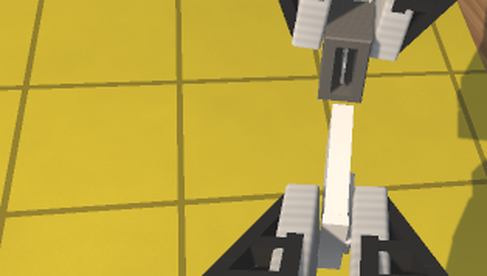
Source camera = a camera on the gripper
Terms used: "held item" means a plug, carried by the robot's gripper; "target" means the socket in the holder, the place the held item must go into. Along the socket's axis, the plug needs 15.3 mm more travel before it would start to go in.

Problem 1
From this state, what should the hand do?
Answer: It's lined up and straight, so guide it straight in.
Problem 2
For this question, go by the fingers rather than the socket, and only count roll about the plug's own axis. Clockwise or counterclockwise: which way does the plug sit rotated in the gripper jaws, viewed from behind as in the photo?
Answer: Clockwise
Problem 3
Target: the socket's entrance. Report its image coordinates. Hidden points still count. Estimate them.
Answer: (343, 72)
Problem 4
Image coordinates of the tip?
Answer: (339, 126)
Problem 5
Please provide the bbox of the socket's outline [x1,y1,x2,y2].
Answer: [329, 46, 358, 96]
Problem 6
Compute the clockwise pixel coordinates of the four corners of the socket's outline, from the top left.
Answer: (335, 46), (358, 49), (350, 96), (329, 94)
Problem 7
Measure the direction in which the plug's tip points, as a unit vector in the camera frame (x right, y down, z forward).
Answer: [0.04, -0.71, 0.70]
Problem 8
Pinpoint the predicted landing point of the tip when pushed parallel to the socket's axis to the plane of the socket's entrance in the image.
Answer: (343, 72)
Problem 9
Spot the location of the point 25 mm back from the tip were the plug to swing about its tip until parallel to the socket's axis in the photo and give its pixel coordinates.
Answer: (332, 230)
